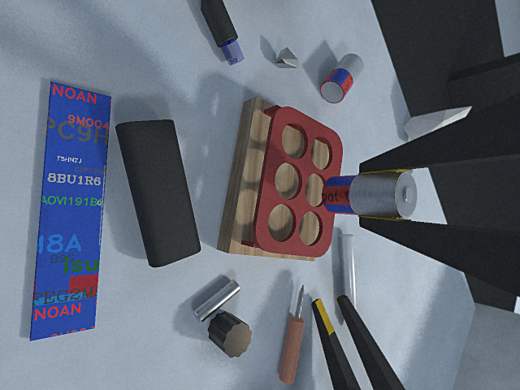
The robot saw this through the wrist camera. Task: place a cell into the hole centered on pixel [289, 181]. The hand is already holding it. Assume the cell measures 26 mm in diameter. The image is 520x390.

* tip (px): (333, 194)
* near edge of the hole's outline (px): (275, 181)
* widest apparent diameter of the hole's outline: 37 px
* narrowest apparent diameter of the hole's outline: 27 px
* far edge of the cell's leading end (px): (345, 194)
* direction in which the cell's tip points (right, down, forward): [-0.59, 0.00, 0.80]
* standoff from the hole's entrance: 28.0 mm
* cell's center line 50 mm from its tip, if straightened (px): (407, 195)
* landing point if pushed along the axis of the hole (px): (304, 194)
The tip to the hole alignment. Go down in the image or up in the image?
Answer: up
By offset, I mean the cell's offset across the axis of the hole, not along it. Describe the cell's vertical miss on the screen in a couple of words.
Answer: Too far down
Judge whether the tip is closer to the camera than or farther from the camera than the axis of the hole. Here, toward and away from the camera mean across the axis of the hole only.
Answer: farther
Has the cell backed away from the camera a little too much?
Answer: Yes
